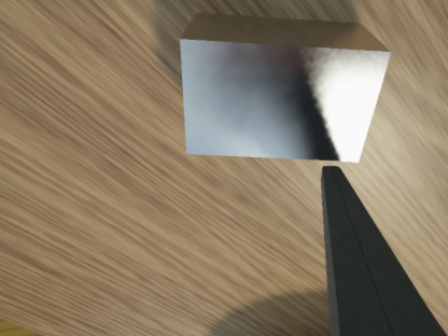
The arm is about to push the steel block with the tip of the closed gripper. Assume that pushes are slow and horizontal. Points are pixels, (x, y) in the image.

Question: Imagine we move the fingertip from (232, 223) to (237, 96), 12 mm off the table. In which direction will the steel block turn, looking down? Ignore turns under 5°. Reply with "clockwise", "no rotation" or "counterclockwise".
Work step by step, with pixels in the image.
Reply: In the image, it goes mostly up.
The center of mass is at (276, 86).
The push's line passes left of the center of mass.
Pushing up, left of the center of mass, turns it clockwise.
Answer: clockwise
